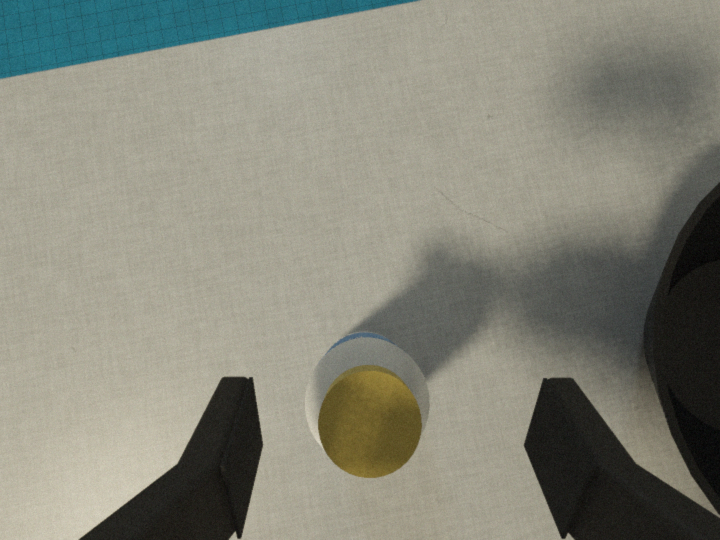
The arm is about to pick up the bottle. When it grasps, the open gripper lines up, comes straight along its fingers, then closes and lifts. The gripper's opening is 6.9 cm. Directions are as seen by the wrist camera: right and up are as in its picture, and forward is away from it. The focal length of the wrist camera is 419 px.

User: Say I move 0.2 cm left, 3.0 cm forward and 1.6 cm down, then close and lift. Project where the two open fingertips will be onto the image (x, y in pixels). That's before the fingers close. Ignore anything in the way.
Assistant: (273, 430) and (487, 431)

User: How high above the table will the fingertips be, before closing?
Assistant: 7.0 cm

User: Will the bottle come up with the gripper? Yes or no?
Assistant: Yes

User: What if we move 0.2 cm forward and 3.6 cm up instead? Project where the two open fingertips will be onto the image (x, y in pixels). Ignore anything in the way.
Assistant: (260, 268) and (529, 269)

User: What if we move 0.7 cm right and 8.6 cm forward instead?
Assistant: (319, 348) and (470, 348)

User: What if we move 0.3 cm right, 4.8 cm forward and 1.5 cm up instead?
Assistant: (297, 326) and (485, 326)

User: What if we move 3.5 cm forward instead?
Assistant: (284, 376) and (489, 377)
